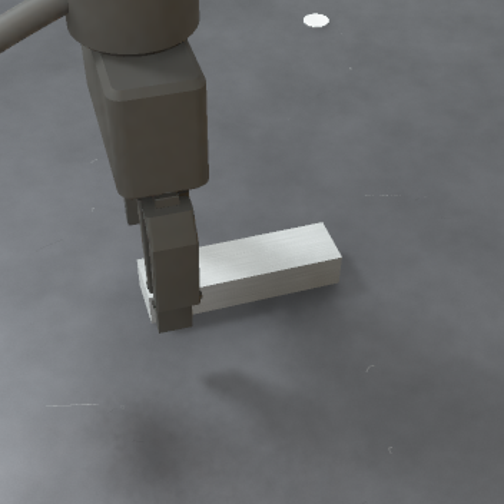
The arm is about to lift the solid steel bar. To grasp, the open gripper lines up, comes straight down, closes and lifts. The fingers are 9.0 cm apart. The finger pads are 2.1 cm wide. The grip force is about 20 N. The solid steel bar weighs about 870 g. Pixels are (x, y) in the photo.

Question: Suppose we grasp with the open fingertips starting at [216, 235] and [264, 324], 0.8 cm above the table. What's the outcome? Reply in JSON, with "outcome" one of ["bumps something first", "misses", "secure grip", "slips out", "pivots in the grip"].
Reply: {"outcome": "secure grip"}
